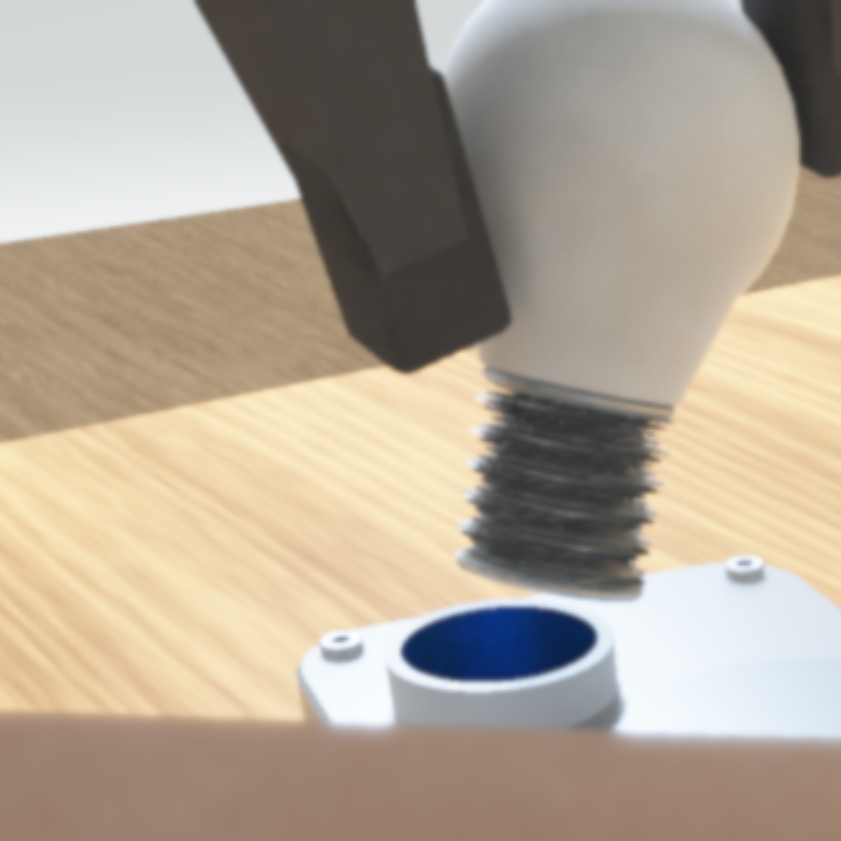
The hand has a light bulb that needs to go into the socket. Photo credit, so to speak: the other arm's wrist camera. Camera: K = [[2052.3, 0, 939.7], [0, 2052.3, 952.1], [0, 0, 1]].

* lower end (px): (549, 581)
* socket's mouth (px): (499, 642)
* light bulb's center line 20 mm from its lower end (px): (586, 347)
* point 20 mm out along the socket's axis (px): (474, 434)
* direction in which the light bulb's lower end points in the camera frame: [-0.21, 0.94, 0.27]
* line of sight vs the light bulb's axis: 82°

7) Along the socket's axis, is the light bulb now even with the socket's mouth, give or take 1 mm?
no
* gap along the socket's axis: 10.6 mm
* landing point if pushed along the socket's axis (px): (561, 693)
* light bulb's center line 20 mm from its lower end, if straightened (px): (524, 351)

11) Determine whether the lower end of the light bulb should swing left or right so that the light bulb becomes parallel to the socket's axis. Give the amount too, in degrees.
15° right

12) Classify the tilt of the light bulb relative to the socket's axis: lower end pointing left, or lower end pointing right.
left

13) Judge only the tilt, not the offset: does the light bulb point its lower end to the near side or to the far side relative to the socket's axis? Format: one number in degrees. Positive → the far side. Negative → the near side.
-13

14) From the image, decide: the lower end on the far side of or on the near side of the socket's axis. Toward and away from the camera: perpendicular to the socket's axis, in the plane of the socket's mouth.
near side

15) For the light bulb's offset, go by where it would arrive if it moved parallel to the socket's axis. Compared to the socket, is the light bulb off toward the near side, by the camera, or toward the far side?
Toward the near side, 12.8 mm.
